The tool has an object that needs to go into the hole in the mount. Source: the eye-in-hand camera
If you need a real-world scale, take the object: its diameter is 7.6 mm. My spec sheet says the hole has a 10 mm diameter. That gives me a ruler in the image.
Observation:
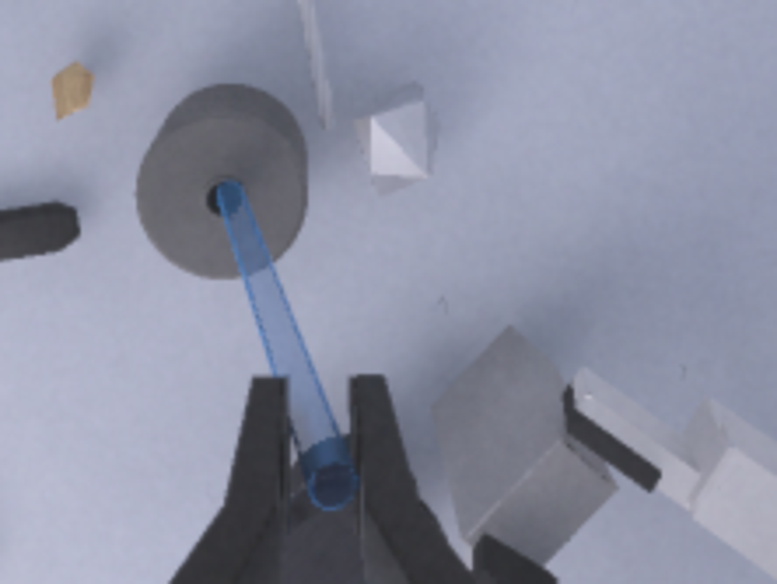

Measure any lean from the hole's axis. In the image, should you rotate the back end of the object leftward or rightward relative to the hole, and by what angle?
Leftward, 12°
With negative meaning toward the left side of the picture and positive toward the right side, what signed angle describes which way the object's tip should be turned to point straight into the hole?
+12°
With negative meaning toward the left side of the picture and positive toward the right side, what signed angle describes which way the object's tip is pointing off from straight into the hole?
-12°
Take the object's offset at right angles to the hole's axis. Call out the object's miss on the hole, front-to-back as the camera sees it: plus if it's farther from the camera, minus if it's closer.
-3 mm
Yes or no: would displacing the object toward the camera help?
No
